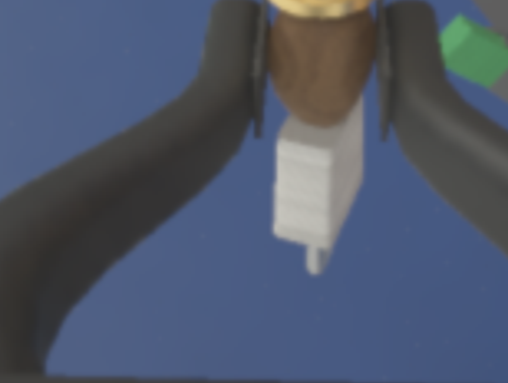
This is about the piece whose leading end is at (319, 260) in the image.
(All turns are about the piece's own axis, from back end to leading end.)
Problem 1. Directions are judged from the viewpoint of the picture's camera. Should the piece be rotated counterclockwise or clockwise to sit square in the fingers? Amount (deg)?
18° counterclockwise

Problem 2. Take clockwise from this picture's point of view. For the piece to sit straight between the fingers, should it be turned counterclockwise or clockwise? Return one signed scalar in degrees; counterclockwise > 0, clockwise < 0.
18
